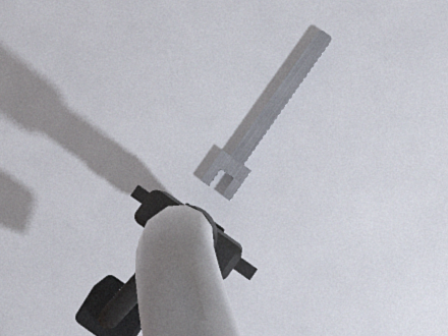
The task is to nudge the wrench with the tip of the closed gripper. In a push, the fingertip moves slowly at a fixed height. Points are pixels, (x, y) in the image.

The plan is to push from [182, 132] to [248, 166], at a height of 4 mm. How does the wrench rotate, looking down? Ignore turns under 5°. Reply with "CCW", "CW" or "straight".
CCW

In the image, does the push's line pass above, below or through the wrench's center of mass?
Below it

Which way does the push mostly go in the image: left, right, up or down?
right
